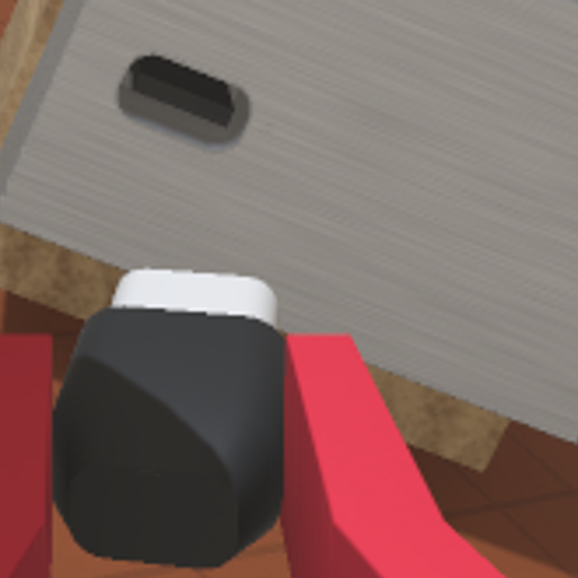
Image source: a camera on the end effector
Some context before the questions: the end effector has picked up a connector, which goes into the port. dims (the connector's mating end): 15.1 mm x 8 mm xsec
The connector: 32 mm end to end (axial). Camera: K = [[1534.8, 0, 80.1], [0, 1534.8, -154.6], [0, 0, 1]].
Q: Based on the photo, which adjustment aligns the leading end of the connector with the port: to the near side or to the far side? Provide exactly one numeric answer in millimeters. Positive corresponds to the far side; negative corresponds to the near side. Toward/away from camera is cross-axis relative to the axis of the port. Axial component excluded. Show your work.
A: Tip at (196,311), port at (184,103)
Gap along the axis ≈ 38.3 mm
Pushed straight in, it lands at (172,147)
Its miss has a component of 42.5 px to the far side
Scale that way ≈ 8.06 px/mm
Offset = 42.5 / 8.06 = 5.3 mm
So: -5.3
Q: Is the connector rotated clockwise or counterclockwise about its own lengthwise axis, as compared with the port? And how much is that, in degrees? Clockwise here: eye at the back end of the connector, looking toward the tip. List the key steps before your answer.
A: Across its tip, its midline runs from (115,304) to (277,318)
Matched to the port, that would run from (122,276) to (270,347)
So it's rolled about 23° counterclockwise
So: 23° counterclockwise
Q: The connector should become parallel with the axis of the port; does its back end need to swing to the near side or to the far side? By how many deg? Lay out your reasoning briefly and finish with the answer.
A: If it were straight, the connector would be seen about 29° from end-on
It's seen about 27° from end-on
Its back end leans 29 - 27 = 2° to the near side, so its tip points to the far side
So: 2° to the far side
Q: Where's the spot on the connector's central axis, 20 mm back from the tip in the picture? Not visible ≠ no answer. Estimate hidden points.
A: (171,428)
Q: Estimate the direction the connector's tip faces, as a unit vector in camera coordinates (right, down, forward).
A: [0.17, -0.17, 0.97]
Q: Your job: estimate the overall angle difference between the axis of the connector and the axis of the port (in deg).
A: 10
